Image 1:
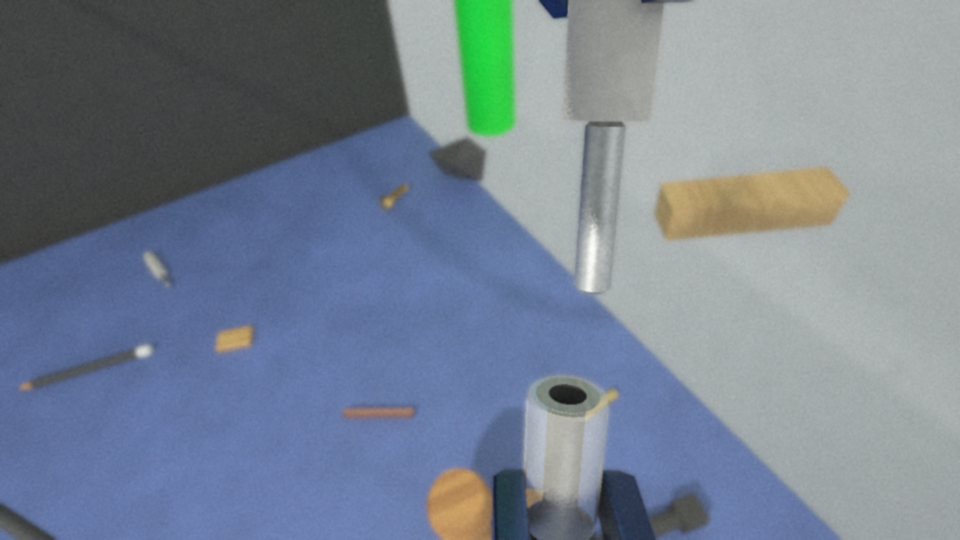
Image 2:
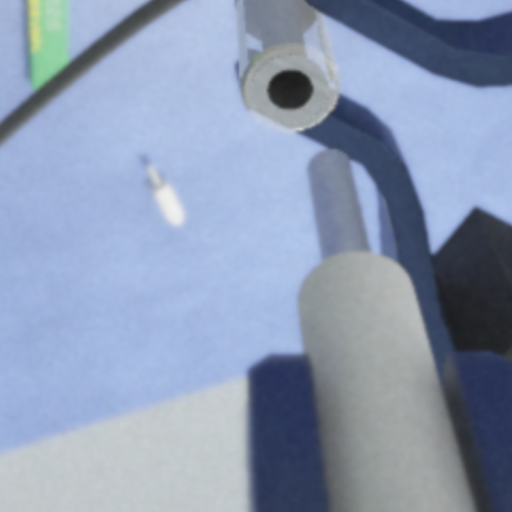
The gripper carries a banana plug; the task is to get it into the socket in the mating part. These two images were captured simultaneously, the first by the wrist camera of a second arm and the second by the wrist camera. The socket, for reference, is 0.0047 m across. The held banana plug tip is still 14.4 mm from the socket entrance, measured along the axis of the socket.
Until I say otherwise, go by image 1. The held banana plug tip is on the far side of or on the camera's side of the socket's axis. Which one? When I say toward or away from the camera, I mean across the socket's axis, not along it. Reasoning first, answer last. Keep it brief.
Image 1: tip at (591, 290), socket at (567, 394)
Image 2: tip at (328, 165), socket at (290, 89)
Let g be the gap along the axis, d the offset away from image 1's camera, and s the offset to the right in image 1
s ≈ 1.8 mm
In image 1 it looks 11.4 mm out along the axis: 0.84 g + 0.54 d - 0.01 s = 11.4
In image 2 it looks 7.0 mm out along the axis: 0.48 g - 0.71 d - 0.52 s = 7.0
Solving: g = 14.5 mm, d = -1.4 mm
So: Camera's side

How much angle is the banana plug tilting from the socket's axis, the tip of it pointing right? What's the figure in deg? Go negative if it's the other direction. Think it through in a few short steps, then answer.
Tip at (591, 290)
20 mm back along its center line: (607, 97)
If it were straight, that would be at (607, 97)
The difference has a component of 0.0 px left
At about 10.64 px/mm, that's 0.0 / 10.64 = 0.0 mm
Its back end leans asin(0.0 / 20) = 0° that way
So: 0
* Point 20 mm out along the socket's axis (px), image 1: (578, 237)
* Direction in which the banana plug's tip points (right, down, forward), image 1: [0.00, 0.94, 0.33]
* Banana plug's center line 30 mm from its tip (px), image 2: (380, 428)
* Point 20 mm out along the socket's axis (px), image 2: (307, 204)
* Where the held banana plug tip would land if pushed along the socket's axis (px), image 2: (313, 87)
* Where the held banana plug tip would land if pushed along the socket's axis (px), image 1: (582, 403)
